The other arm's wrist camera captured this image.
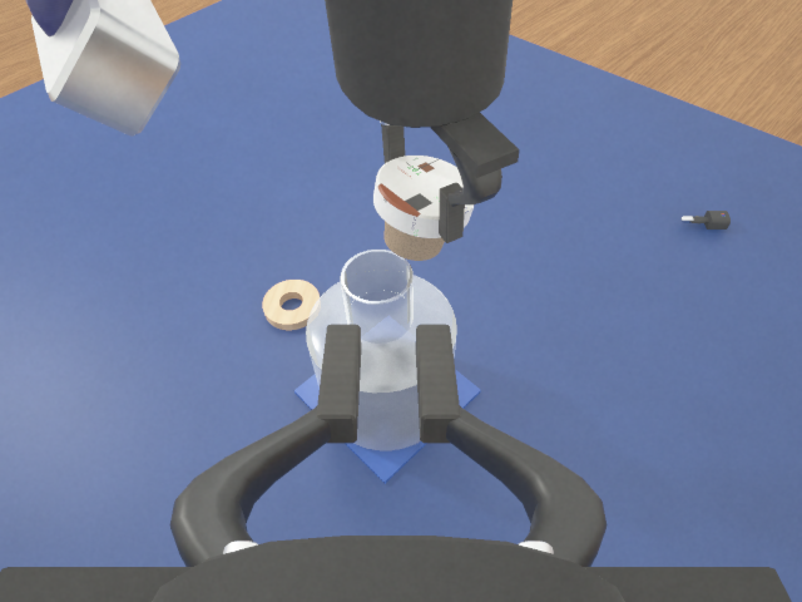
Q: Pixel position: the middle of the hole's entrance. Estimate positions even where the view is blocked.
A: (376, 275)
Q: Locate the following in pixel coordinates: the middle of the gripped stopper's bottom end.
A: (413, 239)
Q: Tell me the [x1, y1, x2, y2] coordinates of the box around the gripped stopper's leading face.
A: [384, 220, 441, 260]
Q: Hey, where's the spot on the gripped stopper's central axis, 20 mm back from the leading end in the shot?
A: (421, 208)
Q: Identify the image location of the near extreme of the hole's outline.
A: (377, 301)
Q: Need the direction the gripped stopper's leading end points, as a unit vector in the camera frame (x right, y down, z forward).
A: [-0.15, 0.65, 0.74]
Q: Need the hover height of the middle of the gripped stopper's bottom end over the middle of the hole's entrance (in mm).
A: 14.3 mm
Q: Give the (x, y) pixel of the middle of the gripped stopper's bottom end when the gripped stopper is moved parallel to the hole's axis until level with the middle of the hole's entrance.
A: (413, 259)
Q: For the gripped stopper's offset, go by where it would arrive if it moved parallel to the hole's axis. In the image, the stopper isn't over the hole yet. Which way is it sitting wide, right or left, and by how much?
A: Right, 18.9 mm
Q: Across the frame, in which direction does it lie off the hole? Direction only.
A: right
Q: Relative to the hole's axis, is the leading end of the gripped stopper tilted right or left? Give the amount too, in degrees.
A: Left, 11°
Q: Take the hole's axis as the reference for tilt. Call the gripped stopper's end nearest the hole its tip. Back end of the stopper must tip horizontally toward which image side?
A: Left
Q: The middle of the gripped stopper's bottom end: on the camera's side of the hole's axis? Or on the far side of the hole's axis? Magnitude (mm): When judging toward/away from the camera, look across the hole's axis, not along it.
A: Far side, 9.3 mm
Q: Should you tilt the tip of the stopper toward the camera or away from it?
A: away
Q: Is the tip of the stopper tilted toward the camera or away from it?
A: toward
